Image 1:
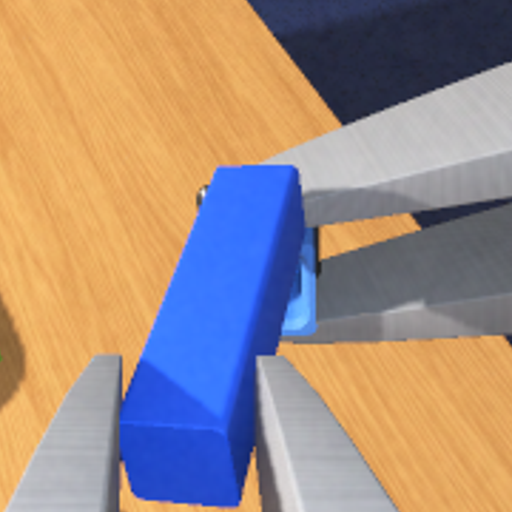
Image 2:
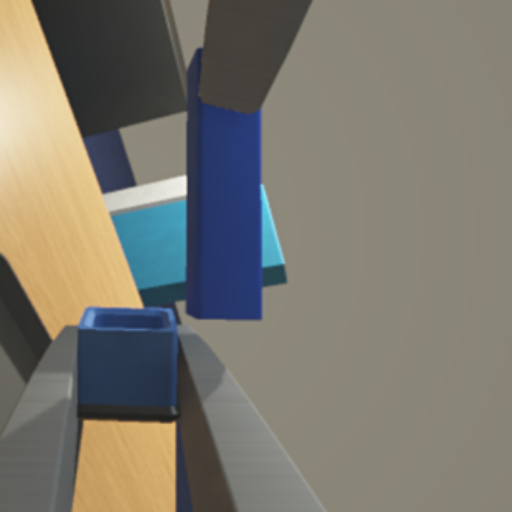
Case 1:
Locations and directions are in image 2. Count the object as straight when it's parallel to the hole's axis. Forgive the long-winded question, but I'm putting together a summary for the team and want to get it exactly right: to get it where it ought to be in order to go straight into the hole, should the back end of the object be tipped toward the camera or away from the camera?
Toward
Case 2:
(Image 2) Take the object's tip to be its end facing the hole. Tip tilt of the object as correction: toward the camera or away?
As correction, the tip should be tilted 8.6° away from the camera.
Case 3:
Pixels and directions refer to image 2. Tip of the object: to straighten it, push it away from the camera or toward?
Away
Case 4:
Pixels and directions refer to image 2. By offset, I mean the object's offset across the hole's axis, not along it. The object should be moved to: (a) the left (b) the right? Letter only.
a
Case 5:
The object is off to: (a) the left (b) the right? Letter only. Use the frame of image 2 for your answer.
b
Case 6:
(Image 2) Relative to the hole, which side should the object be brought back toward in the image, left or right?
Left
